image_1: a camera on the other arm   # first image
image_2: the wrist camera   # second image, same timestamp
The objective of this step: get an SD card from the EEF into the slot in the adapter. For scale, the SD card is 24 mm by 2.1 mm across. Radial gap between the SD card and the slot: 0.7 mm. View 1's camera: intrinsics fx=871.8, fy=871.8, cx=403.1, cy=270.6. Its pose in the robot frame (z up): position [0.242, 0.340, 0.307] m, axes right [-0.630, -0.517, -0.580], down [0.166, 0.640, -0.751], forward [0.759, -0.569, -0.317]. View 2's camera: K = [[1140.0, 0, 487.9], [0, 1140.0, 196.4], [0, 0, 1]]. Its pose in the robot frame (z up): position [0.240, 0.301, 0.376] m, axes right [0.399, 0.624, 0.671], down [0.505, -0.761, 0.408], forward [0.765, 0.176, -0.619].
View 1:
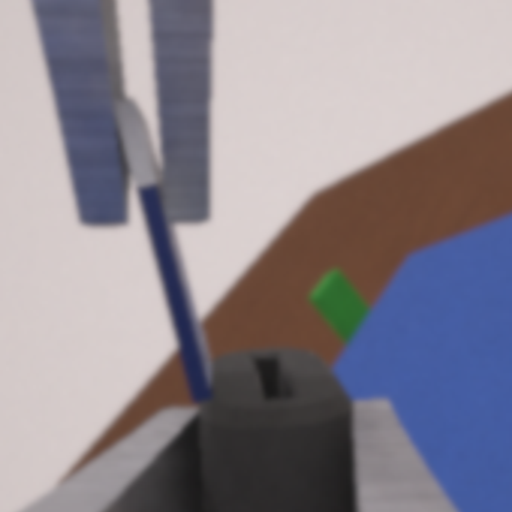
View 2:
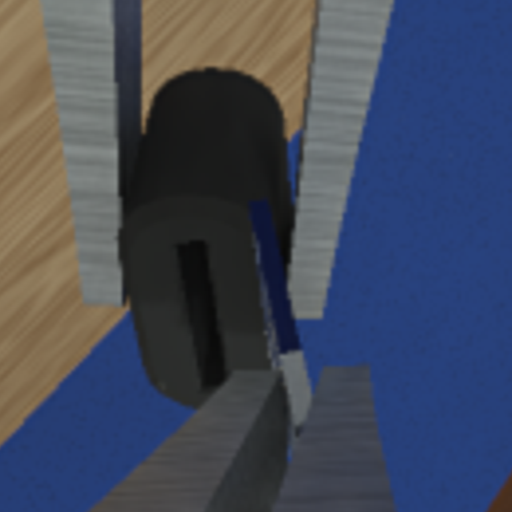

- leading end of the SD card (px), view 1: (202, 380)
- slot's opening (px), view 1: (272, 373)
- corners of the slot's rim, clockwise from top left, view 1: (253, 354), (277, 353), (295, 396), (266, 398)
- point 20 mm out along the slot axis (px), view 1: (266, 220)
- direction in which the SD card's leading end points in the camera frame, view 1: [0.22, 0.97, 0.12]
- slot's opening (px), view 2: (202, 321)
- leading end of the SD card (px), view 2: (267, 275)
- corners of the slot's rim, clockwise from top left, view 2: (174, 245), (204, 244), (227, 389), (200, 390)
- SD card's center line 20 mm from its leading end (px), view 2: (295, 406)
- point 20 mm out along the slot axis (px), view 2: (183, 451)
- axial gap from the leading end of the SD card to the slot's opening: 1.9 mm
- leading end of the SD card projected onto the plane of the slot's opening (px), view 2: (268, 264)
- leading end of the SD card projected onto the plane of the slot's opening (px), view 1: (203, 395)

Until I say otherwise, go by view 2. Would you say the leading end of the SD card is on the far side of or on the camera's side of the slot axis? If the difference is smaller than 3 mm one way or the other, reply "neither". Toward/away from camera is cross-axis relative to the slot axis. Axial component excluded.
camera's side

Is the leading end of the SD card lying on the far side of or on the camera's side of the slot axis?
camera's side

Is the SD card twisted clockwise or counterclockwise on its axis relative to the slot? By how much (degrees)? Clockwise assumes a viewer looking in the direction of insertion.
counterclockwise, 1°

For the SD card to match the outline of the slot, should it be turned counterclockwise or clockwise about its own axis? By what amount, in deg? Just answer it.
clockwise, 1°

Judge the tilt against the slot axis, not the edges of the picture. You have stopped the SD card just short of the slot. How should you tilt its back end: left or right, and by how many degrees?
Left, 12°

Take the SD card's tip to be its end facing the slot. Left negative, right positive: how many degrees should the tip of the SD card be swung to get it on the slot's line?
12°
